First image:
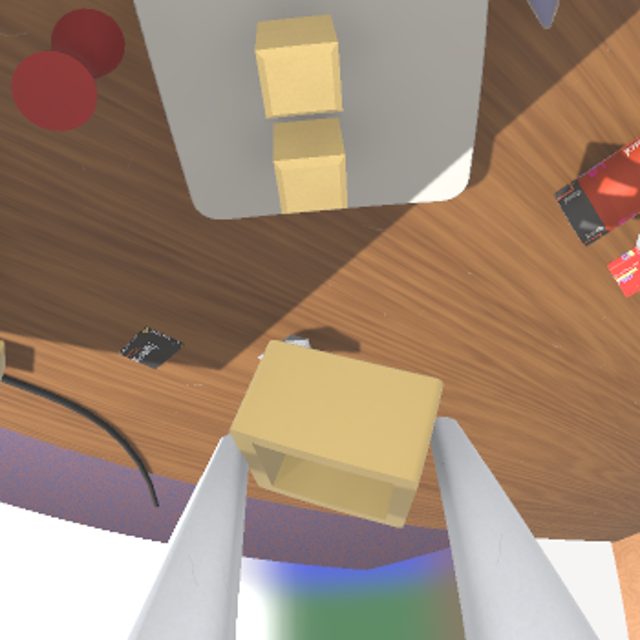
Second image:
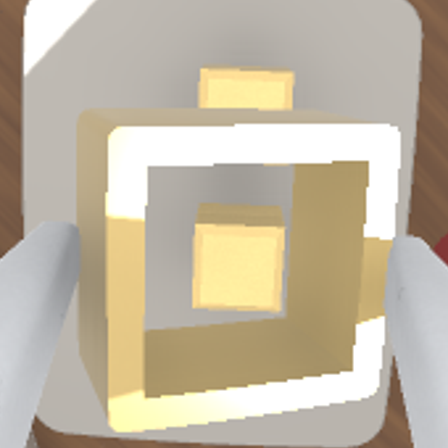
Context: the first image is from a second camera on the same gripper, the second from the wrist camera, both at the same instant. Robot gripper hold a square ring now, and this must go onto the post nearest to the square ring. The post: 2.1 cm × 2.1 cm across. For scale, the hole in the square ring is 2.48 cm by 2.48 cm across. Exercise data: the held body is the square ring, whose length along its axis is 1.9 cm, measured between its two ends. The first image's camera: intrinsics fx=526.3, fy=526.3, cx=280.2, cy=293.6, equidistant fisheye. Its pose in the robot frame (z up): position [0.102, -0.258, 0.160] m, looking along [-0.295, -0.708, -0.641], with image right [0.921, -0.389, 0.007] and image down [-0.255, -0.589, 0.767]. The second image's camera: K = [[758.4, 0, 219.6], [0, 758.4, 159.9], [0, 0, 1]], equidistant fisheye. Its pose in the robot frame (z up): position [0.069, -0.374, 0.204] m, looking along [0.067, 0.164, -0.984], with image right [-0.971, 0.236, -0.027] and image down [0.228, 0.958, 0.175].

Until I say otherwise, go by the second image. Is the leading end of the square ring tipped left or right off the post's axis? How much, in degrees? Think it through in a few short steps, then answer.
Leading end at (202, 235)
10 mm back along its center line: (229, 256)
If it were straight, that would be at (198, 258)
The difference has a component of 31.4 px right
At about 8.68 px/mm, that's 31.4 / 8.68 = 3.6 mm
Its tail end leans asin(3.6 / 10) = 21° that way, so its leading end points left
So: left, 21°

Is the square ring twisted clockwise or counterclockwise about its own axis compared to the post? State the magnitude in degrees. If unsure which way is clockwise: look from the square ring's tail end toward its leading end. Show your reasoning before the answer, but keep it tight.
Across its leading end, its midline runs from (198, 351) to (206, 108)
Matched to the post, that would run from (198, 351) to (206, 108)
So it's rolled about 0°
So: 0°

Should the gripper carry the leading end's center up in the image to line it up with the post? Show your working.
Leading end at (202, 235), post at (245, 118)
Gap along the axis ≈ 74.2 mm
Pushed straight on, it lands at (218, 144)
Its miss has a component of 26.6 px down in the image
Scale that way ≈ 4.44 px/mm
Offset = 26.6 / 4.44 = 6.0 mm
So: yes
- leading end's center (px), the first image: (355, 399)
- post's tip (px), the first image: (312, 189)
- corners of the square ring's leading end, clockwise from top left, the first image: (268, 337), (445, 378), (424, 448), (288, 413)
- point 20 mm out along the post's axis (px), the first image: (316, 235)
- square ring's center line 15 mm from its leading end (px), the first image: (331, 467)
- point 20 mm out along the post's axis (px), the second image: (245, 130)
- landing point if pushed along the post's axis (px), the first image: (329, 171)
